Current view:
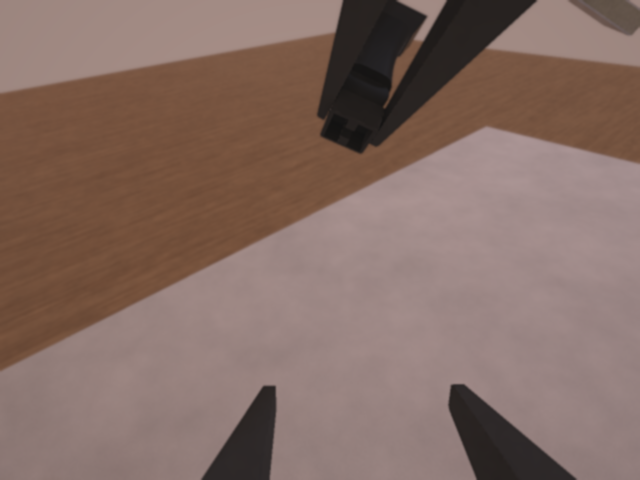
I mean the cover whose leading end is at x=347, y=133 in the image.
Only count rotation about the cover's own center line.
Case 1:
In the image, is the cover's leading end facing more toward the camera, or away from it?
Toward
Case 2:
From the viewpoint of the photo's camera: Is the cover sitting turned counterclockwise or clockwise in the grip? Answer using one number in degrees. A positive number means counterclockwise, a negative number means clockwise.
5
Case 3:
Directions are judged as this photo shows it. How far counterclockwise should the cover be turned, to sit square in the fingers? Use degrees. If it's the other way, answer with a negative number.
-5
